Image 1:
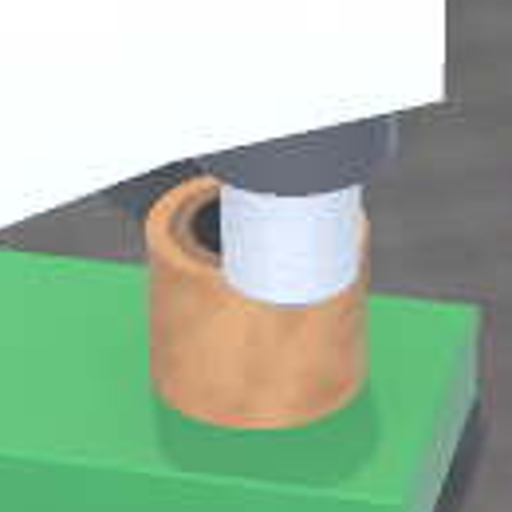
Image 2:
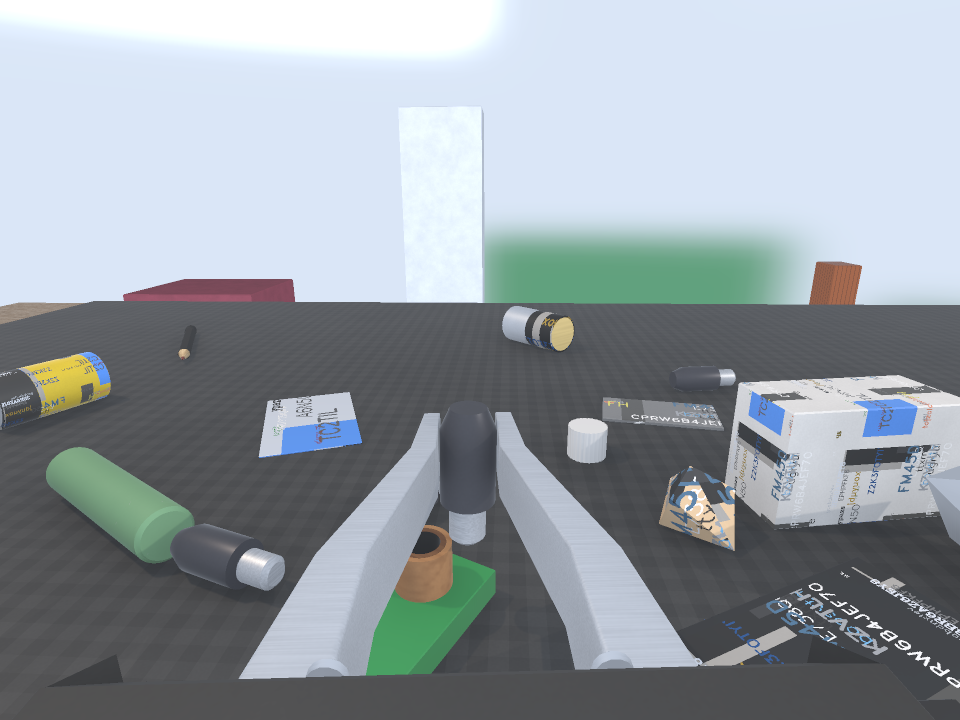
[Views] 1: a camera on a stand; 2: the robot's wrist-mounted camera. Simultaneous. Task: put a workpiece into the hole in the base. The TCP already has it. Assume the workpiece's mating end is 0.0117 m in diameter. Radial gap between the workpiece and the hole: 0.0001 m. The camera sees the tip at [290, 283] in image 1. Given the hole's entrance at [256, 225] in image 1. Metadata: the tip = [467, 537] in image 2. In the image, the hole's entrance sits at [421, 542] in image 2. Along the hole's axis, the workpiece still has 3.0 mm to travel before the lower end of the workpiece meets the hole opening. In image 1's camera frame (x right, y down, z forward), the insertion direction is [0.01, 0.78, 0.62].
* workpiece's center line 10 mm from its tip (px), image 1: [290, 182]
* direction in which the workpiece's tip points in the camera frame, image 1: [0.00, 0.77, 0.64]
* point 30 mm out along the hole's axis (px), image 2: [418, 458]
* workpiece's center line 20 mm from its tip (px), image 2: [467, 481]
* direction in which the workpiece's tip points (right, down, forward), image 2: [-0.02, 0.96, 0.29]
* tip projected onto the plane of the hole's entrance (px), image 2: [467, 545]
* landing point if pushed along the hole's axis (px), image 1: [290, 313]

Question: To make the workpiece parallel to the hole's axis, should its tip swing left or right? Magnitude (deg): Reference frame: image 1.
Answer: 0°

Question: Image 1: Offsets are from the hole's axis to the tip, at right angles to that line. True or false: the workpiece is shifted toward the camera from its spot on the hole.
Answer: True

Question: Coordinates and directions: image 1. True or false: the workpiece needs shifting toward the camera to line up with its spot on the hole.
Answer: False

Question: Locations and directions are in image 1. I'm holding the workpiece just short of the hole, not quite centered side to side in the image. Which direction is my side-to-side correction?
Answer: Leftward.

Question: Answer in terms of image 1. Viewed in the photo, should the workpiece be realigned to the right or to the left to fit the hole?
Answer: Left

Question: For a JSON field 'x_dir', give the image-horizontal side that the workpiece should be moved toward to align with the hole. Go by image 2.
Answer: left
